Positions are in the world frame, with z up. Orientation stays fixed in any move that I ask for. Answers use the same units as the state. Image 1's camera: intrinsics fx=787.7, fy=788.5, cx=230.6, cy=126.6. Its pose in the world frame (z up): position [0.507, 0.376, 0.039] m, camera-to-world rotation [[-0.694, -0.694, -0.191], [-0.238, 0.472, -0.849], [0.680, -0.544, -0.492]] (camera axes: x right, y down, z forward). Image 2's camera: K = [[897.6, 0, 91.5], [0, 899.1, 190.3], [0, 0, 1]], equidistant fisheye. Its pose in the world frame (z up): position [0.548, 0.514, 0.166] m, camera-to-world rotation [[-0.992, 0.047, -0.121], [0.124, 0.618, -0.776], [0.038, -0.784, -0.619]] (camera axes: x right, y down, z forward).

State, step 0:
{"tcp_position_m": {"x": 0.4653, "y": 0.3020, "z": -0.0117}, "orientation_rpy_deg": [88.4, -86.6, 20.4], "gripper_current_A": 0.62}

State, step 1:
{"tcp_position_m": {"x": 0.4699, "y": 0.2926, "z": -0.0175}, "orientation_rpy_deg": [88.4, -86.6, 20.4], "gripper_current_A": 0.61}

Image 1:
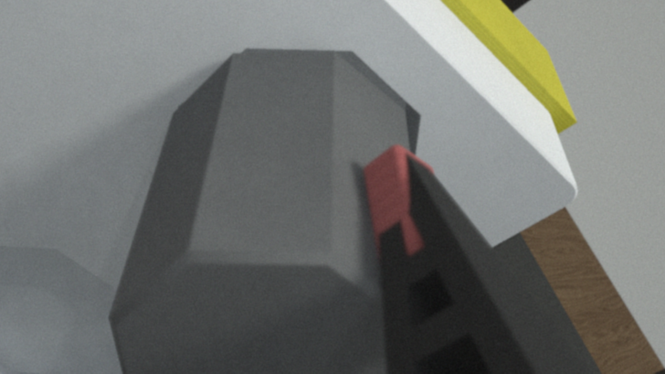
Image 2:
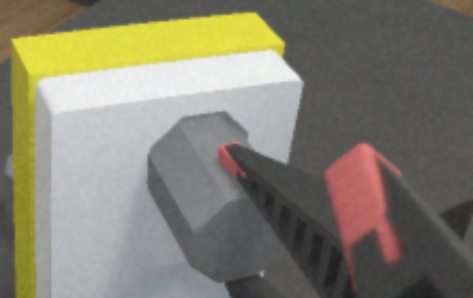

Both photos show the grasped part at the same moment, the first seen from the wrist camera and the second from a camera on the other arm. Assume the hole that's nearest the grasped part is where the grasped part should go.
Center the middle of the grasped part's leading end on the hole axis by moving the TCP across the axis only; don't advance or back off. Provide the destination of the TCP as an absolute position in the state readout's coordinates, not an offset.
{"x": 0.4683, "y": 0.2923, "z": -0.0174}

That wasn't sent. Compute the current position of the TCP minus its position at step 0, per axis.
{"x": 0.0046, "y": -0.0094, "z": -0.0058}
